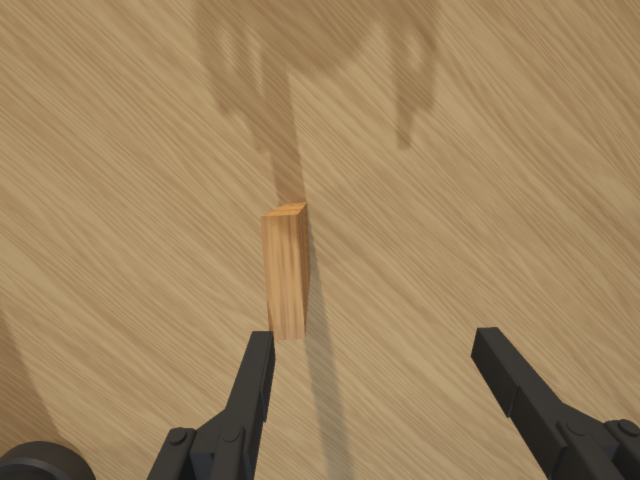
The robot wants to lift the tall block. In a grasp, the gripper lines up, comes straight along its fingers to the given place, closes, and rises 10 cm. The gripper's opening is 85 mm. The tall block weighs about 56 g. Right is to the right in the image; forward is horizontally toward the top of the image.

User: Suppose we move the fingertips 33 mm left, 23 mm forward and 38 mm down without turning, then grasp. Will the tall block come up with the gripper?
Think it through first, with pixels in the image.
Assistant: Open fingertips: (220, 271) and (380, 268)
Their height above the table: 79 mm
Way in: clear.
The fingers overlap it by 40 mm from their tips.
Width at the pads: 16 mm
Once gripped, the pads press on it head-on.
Weight: about 56 g
Center of mass: (293, 252)
The pads can hold that.
Answer: Yes
